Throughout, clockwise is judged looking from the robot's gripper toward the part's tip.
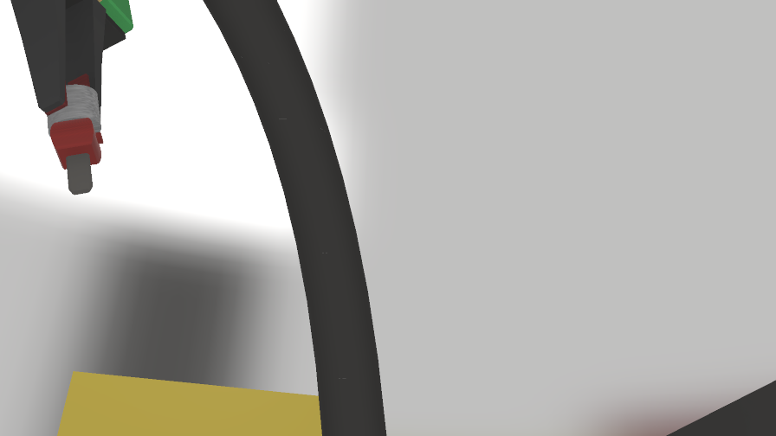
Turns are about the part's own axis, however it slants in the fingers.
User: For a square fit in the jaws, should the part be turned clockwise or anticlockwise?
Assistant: clockwise
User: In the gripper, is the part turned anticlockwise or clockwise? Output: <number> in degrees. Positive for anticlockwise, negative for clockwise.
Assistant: 25
